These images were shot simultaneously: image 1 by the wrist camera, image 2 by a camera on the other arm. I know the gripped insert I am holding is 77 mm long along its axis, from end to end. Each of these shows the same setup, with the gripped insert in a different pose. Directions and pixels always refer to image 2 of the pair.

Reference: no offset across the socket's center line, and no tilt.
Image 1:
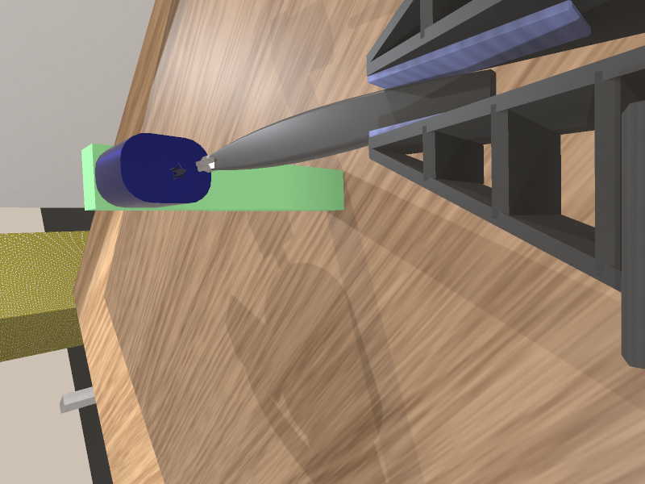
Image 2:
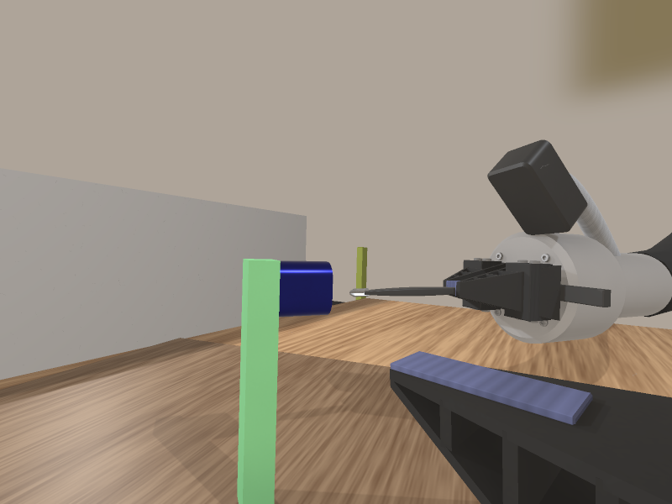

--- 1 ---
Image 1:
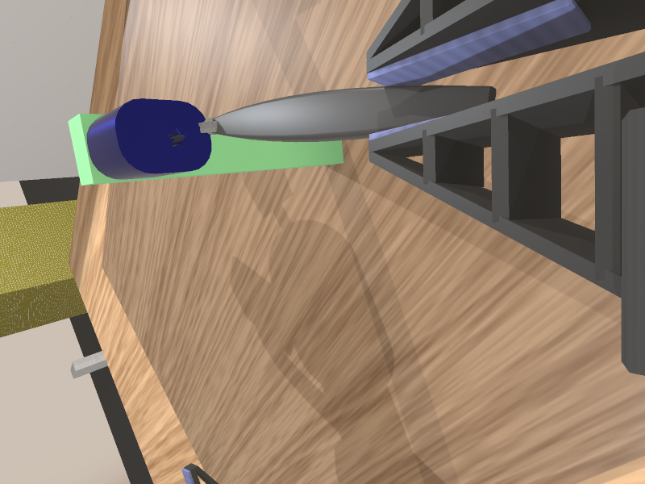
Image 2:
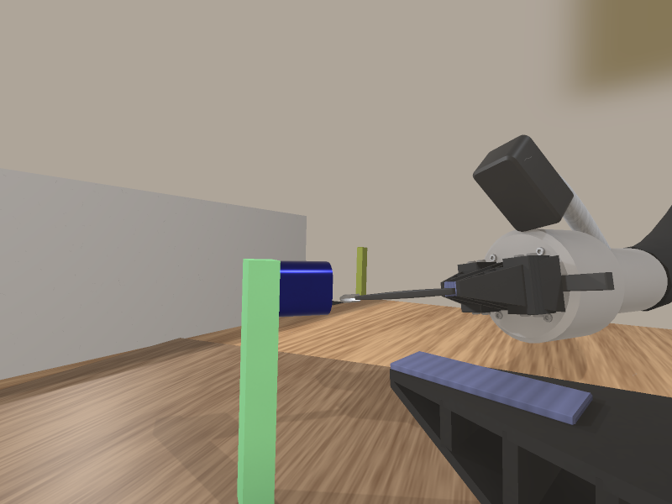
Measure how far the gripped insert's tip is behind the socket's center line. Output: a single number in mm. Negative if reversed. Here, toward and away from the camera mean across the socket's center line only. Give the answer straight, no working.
+2
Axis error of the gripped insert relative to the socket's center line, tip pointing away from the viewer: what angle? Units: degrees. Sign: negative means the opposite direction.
+7
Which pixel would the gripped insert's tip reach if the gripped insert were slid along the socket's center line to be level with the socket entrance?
(324, 299)
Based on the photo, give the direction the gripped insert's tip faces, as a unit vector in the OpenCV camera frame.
[-0.96, 0.03, -0.27]

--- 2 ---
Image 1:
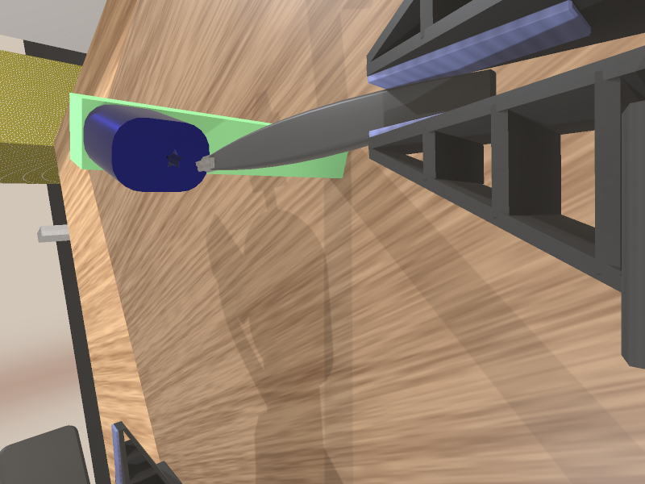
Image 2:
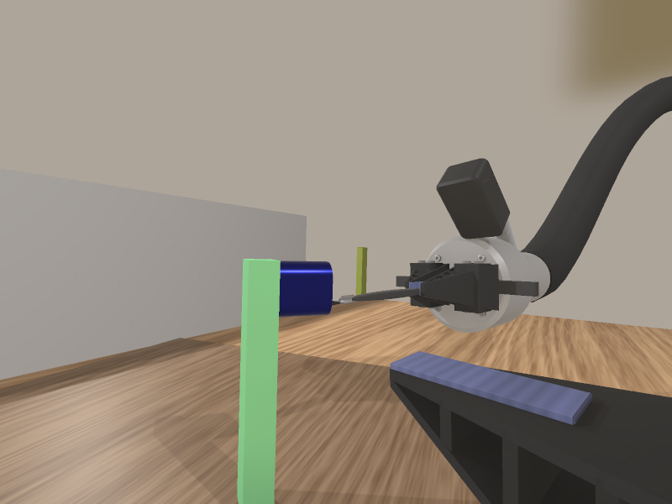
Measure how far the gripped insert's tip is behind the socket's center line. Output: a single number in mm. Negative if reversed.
+1
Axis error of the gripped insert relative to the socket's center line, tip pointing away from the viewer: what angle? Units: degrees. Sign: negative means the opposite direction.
-20
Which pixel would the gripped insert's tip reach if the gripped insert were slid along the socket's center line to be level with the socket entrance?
(325, 300)
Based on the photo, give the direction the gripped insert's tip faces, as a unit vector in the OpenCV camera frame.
[-0.73, 0.00, -0.68]

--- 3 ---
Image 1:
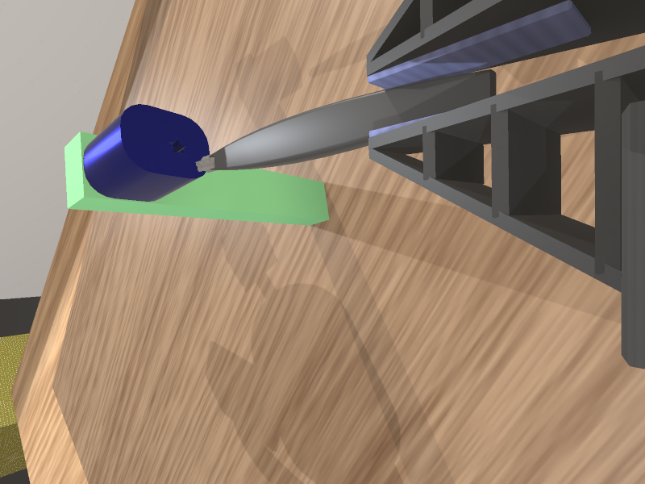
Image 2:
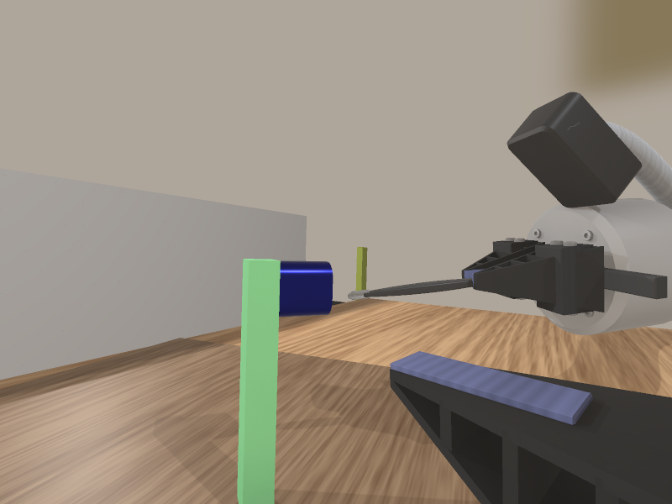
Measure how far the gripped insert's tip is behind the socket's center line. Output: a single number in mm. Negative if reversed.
-8
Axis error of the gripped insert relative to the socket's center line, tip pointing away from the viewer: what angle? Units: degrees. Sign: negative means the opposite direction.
+13
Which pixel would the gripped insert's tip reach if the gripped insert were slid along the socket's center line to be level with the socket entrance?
(332, 296)
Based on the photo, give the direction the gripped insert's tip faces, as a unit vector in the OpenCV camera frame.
[-0.98, 0.09, -0.17]
